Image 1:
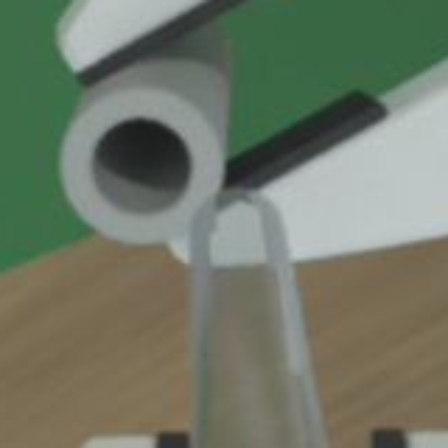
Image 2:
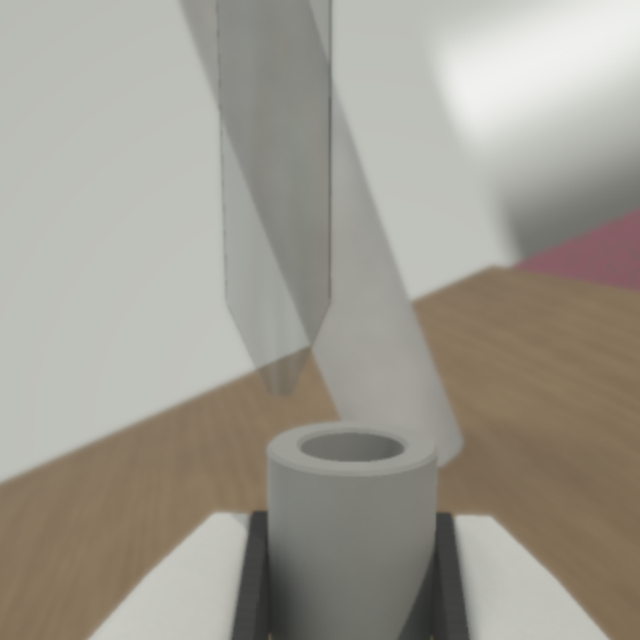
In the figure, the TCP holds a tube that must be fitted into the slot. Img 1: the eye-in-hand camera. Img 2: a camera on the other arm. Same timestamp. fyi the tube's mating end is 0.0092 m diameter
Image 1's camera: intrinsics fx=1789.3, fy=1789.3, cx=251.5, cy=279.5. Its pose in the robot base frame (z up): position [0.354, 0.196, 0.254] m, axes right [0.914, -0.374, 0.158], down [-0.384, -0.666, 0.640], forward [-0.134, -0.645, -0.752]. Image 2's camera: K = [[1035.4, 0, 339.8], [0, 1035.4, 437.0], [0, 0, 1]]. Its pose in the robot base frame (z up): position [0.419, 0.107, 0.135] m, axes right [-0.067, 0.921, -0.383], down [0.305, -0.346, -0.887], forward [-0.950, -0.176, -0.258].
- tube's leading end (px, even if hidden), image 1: [235, 210]
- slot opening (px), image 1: [141, 167]
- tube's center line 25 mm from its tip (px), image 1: [243, 291]
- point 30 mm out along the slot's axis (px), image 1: [117, 263]
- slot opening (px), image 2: [352, 444]
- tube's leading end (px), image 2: [279, 392]
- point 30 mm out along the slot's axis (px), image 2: [355, 123]
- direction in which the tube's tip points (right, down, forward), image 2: [-0.01, 0.94, 0.34]
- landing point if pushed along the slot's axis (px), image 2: [280, 468]
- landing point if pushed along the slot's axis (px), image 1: [236, 189]

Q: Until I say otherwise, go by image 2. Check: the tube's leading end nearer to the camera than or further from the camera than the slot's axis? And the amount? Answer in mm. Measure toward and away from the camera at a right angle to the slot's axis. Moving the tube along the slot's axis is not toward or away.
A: 7.4 mm nearer

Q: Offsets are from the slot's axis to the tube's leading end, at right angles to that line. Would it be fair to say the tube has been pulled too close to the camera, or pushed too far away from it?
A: pulled

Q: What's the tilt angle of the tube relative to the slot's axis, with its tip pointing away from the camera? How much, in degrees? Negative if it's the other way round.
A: +2.8

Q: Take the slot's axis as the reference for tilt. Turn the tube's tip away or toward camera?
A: toward
